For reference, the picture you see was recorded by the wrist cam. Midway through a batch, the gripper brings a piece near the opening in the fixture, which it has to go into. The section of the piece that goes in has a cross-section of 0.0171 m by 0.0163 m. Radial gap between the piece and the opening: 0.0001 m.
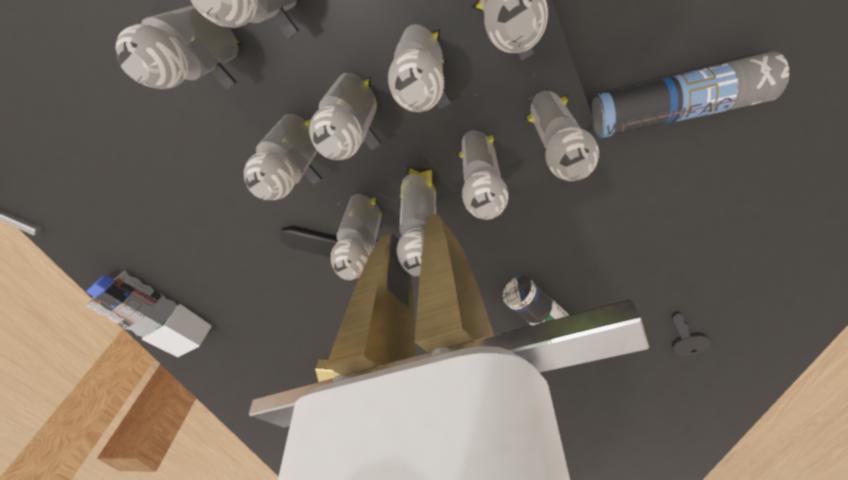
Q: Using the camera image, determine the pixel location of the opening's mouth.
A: [418, 181]
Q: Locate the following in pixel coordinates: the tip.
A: [419, 180]
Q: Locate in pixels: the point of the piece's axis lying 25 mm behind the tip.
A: [418, 215]
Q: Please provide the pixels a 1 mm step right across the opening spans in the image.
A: 2.0
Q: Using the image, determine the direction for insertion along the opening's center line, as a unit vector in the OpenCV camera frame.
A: [0.05, -0.64, 0.77]
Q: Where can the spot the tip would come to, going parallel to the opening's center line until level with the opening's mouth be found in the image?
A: [419, 179]
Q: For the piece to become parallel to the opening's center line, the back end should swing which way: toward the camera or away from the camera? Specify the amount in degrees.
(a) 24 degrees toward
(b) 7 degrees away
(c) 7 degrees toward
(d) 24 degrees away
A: c
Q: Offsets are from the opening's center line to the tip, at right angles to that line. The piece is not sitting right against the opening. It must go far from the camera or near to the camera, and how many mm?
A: Far from the camera, by 1.5 mm.
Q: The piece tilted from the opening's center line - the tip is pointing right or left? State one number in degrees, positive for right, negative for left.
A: -4
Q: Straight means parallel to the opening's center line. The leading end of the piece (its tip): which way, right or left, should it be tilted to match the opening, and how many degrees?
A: Right, 4°
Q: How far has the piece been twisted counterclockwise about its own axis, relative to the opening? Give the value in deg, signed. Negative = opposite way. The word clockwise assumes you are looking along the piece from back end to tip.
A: -2
